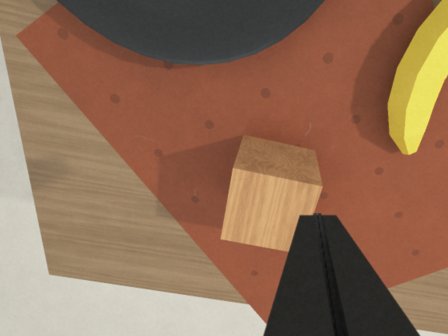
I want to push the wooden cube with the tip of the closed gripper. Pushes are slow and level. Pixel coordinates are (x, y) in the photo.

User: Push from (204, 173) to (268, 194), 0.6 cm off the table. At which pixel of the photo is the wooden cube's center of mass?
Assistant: (270, 191)

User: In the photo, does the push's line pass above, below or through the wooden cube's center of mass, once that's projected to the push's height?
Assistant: Below it

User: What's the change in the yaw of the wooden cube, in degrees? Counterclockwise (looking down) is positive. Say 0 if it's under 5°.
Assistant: 25
